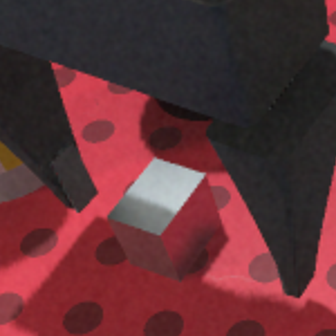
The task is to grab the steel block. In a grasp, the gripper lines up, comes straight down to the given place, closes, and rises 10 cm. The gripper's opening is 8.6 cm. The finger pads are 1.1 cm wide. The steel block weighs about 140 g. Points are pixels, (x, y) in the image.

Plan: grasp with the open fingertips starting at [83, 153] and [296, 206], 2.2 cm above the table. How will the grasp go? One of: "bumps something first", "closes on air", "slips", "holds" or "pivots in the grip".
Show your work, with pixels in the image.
Way in: clear.
The fingers overlap it by 0.6 cm from their tips.
Width at the pads: 2.1 cm
Once gripped, the pads press on it head-on.
Weight: about 140 g
Center of mass: [167, 220], 1.3 cm horizontally from the middle of where it's gripped
The pads can hold that.
Answer: holds
